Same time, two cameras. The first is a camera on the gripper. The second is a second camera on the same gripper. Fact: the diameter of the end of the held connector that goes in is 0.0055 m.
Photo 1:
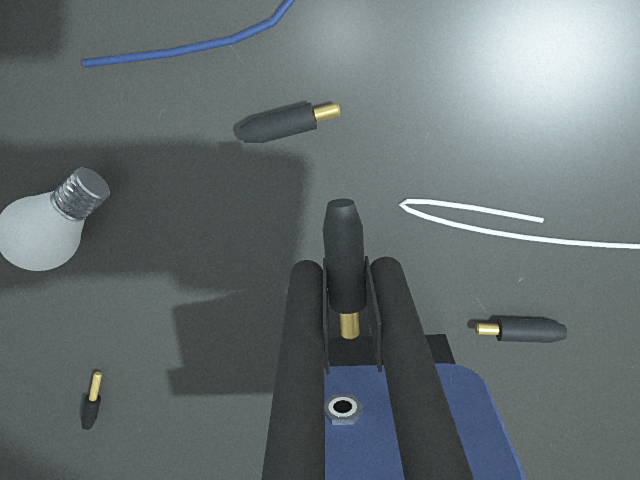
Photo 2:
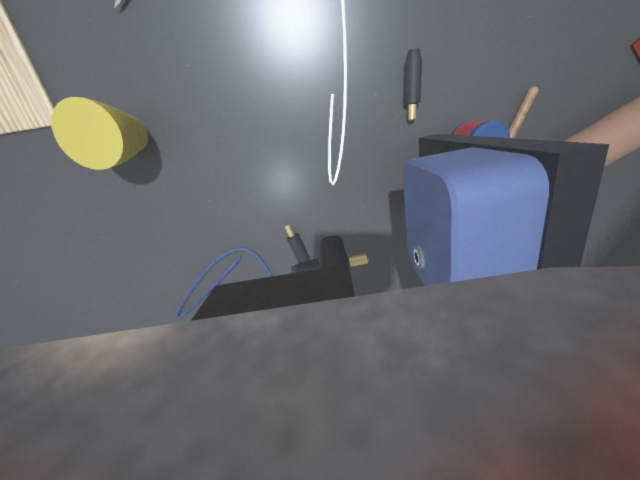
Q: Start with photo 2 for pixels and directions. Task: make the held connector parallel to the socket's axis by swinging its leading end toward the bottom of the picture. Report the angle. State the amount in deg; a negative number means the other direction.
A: 2
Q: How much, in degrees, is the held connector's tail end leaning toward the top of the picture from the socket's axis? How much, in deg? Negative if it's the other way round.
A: -2
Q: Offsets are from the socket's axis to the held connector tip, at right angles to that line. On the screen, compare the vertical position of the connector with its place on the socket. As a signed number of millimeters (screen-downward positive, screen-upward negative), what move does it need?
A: +3.9 mm
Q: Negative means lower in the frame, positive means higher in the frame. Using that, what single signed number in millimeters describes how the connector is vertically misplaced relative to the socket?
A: +3.9 mm
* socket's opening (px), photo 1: (342, 406)
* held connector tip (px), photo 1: (350, 335)
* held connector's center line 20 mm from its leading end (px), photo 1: (346, 276)
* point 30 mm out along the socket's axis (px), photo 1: (338, 325)
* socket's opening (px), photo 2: (416, 257)
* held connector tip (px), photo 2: (368, 258)
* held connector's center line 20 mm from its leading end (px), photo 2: (331, 265)
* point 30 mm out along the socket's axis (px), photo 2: (360, 266)
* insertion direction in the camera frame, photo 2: [0.98, -0.17, -0.07]
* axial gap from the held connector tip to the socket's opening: 25.2 mm
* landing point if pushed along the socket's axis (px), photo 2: (415, 250)
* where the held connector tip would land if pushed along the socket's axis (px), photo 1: (353, 402)
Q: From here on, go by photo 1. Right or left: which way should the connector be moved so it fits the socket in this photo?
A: left
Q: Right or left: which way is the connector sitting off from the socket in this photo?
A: right
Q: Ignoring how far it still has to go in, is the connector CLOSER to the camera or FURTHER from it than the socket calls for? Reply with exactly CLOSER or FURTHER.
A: FURTHER
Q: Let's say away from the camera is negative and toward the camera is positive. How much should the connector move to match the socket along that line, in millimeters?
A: +1.7 mm
